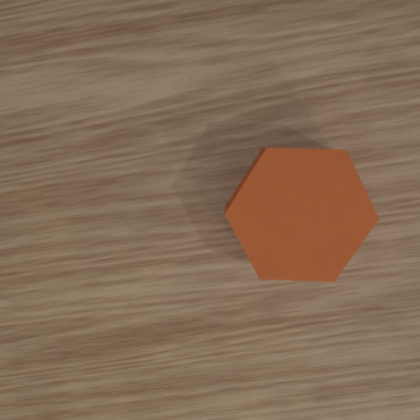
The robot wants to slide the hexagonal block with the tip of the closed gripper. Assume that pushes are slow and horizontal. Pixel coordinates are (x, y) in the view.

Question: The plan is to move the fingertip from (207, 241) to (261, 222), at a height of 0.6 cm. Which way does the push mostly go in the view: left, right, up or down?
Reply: right

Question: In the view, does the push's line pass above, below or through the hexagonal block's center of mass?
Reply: Through it

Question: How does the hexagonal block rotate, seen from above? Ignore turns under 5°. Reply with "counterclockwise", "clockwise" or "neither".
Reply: neither
